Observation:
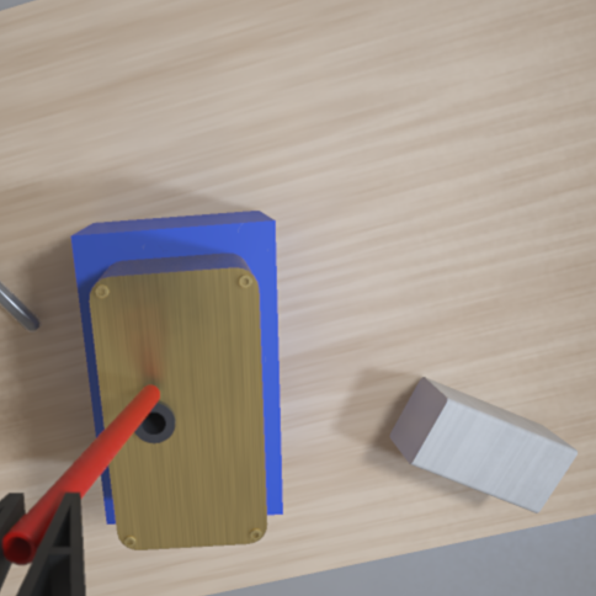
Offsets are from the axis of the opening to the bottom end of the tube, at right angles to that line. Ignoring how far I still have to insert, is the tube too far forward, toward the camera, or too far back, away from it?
It's too far forward.
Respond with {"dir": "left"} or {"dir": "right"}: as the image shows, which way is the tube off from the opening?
{"dir": "left"}
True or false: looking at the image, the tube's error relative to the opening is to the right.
False
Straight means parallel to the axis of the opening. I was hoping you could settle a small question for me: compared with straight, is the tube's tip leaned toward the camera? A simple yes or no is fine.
No
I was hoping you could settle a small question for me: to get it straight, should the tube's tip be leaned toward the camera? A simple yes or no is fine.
Yes
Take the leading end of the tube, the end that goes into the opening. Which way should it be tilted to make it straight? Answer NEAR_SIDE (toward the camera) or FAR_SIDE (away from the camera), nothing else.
NEAR_SIDE
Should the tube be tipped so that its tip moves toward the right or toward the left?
Its tip should move toward the left.
